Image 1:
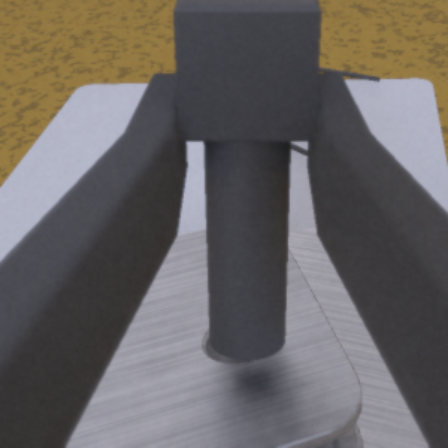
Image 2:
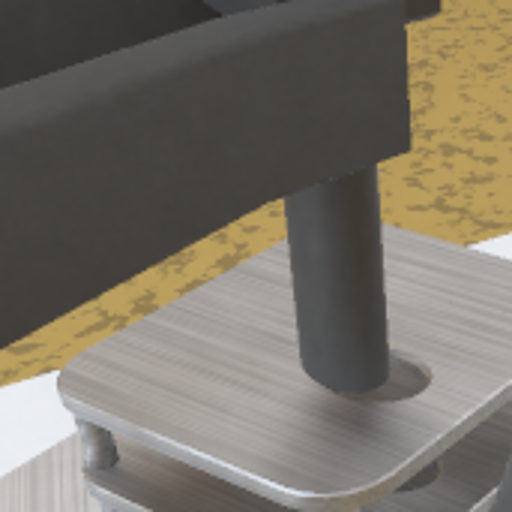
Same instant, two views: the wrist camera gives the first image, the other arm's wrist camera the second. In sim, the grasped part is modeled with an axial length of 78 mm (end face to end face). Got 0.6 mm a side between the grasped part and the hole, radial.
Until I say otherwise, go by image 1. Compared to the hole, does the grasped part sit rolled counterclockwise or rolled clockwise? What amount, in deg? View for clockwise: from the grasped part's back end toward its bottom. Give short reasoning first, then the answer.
Across its bottom, its midline runs from (209, 339) to (284, 339)
Matched to the hole, that would run from (210, 346) to (283, 331)
So it's rolled about 16° clockwise
So: clockwise, 16 degrees
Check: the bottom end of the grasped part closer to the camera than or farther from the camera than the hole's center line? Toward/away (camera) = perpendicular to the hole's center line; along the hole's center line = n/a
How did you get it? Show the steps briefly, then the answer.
Image 1: bottom at (247, 339), hole at (243, 336)
Image 2: bottom at (344, 363), hole at (375, 374)
Let g be the gap along the axis, d the offset away from image 1's camera, and s the offset to the right in image 1
s ≈ 0.8 mm
In image 1 it looks -0.7 mm out along the axis: 0.7 g + 0.71 d = -0.7
In image 2 it looks -4.2 mm across the axis (right is positive): 0.83 d + 0.56 s = -4.2
Solving: g = 4.7 mm, d = -5.6 mm
So: closer
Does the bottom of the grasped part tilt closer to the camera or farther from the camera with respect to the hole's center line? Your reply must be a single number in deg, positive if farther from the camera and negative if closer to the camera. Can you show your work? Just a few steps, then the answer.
If it were straight, the grasped part would be seen about 44° from end-on
It's seen about 45° from end-on
Its back end leans 45 - 44 = 1° farther from the camera, so its bottom points closer to the camera
So: -1
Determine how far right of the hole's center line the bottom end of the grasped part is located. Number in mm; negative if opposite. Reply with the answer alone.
0.8
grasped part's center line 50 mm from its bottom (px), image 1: (247, 133)
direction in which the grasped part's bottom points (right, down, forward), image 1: [0.00, 0.90, 0.43]
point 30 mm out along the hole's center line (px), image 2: (348, 194)
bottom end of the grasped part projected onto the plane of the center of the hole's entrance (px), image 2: (349, 390)
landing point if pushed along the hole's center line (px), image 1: (249, 355)
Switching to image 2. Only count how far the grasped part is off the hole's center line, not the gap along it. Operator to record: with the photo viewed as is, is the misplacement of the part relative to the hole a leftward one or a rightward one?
Leftward
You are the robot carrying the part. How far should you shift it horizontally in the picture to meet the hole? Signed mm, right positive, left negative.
+4.2 mm
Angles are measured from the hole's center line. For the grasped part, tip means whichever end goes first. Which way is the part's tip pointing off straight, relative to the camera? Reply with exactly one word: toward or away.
away
